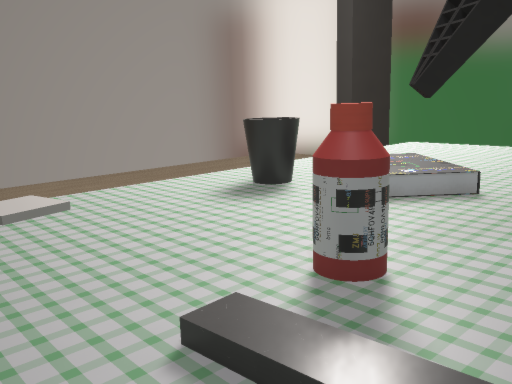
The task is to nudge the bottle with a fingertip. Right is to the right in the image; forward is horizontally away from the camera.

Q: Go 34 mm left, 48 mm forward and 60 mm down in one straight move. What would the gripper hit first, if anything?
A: The bottle
